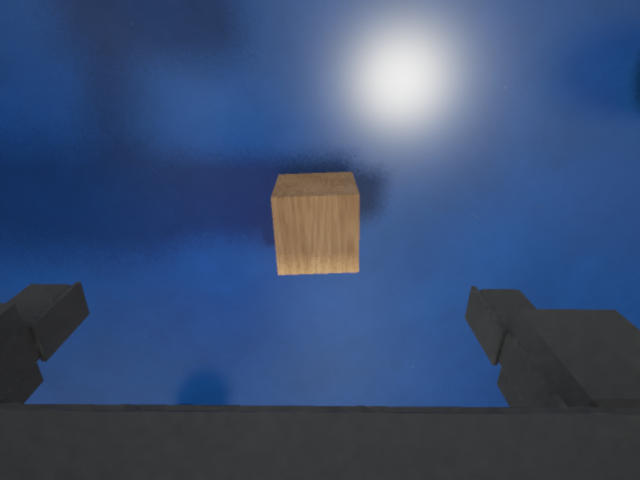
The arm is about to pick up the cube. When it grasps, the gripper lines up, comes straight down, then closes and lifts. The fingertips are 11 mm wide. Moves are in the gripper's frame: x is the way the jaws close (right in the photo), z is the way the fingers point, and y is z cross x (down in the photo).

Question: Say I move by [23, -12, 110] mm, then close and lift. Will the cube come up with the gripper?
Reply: No.
